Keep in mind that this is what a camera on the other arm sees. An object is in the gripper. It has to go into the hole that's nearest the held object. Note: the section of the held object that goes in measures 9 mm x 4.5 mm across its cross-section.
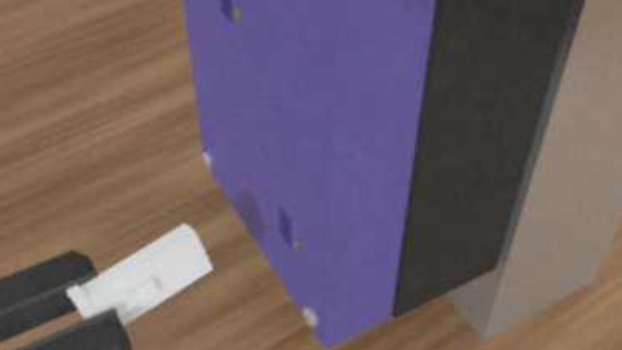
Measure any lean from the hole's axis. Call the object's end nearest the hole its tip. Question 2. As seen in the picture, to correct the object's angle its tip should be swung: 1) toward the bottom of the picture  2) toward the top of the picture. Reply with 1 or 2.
1
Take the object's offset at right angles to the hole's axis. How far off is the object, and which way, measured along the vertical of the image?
3 mm toward the top
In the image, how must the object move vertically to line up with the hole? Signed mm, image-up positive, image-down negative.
-3 mm
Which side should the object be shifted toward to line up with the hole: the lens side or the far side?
the far side
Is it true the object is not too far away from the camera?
Yes
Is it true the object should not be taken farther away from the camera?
No
